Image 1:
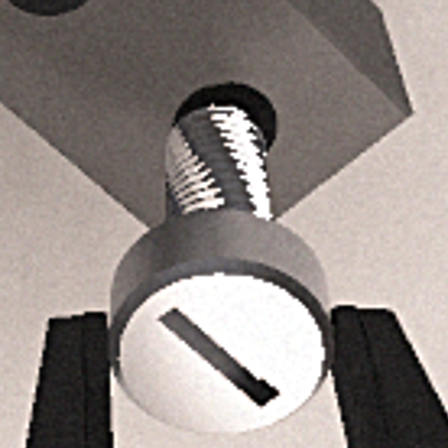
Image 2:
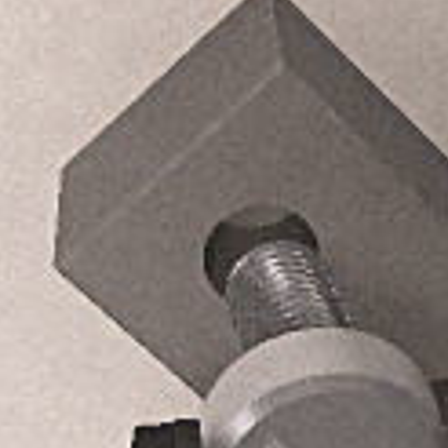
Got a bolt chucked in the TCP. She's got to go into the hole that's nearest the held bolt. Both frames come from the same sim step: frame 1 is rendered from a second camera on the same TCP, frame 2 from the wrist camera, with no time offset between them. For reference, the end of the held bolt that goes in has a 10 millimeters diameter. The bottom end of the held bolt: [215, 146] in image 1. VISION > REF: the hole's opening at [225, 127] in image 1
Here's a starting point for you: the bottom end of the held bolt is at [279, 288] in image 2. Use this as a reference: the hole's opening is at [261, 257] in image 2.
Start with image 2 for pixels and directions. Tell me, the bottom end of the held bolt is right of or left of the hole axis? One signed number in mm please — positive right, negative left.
1.3
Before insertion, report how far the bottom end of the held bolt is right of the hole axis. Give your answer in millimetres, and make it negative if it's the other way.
1.3
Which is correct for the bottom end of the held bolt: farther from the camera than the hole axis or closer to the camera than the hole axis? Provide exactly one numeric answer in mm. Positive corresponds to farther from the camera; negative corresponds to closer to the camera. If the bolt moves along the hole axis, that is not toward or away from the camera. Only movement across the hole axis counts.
0.9
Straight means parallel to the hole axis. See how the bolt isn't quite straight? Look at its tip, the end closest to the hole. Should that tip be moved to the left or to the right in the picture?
Right
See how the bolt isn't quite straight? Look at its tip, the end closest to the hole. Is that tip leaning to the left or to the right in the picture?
Left
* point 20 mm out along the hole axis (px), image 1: [242, 241]
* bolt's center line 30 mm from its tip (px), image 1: [220, 334]
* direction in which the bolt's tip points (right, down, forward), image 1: [0.05, -0.58, 0.82]
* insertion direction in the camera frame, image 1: [-0.01, -0.58, 0.82]
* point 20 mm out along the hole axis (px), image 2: [274, 365]
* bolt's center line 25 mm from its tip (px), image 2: [317, 433]
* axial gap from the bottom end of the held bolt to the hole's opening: 4.7 mm
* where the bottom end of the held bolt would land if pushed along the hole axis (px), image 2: [276, 264]
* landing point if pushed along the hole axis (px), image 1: [211, 121]
